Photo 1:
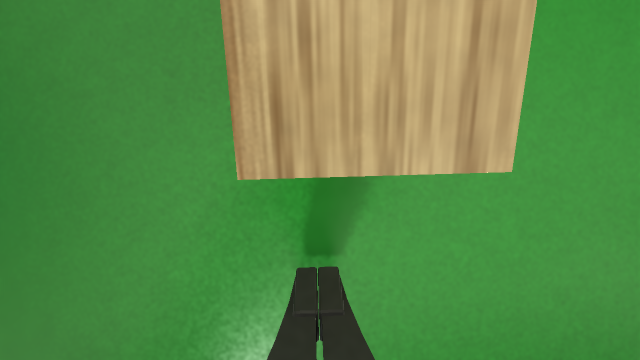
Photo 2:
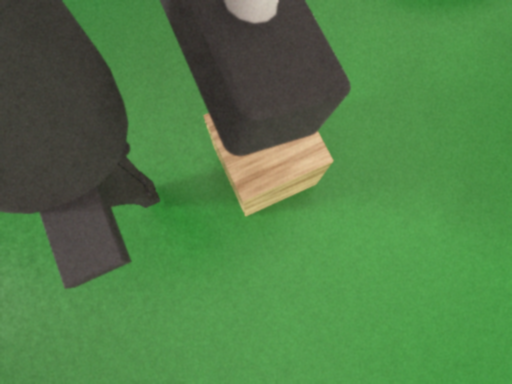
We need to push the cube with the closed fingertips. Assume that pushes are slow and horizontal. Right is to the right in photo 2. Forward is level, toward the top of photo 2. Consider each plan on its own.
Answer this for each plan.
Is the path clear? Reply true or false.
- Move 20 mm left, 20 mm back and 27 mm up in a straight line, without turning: true
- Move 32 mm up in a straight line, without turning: true
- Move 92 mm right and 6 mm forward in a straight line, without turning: false
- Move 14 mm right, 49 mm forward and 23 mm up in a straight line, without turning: true
